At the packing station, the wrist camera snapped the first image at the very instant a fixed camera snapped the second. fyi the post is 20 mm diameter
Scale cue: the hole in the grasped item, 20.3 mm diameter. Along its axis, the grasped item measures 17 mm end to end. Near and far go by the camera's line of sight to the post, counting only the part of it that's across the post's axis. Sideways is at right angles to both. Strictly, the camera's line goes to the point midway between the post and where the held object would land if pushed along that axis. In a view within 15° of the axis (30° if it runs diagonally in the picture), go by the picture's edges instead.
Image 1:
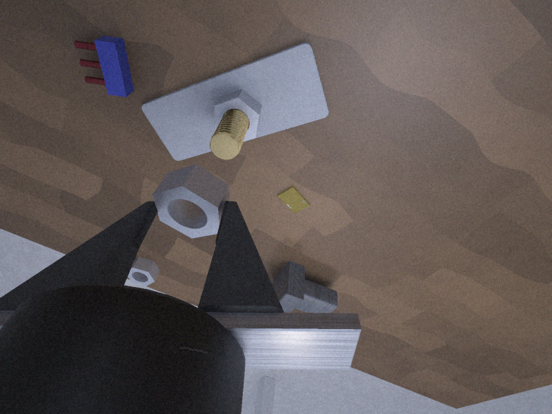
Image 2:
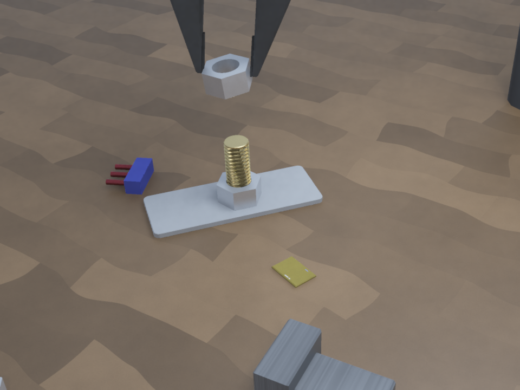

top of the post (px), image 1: (224, 147)
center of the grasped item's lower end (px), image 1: (200, 191)
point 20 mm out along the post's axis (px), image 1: (216, 164)
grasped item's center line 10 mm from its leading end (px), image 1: (192, 204)
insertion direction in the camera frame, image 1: [0.11, -0.65, 0.75]
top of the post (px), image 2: (236, 141)
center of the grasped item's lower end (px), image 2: (229, 86)
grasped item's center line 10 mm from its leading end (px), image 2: (227, 74)
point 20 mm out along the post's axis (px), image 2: (234, 118)
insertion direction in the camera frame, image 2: [0.04, 0.82, 0.57]
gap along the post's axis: 46.3 mm
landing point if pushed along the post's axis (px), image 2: (233, 141)
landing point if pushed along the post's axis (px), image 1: (221, 147)
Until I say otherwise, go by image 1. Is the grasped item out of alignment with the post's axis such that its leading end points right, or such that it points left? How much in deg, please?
3 deg right
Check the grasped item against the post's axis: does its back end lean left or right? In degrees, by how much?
3 deg left
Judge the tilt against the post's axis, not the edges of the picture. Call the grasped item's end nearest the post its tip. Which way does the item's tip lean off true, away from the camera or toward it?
Toward
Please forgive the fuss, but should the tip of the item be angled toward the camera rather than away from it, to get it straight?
No
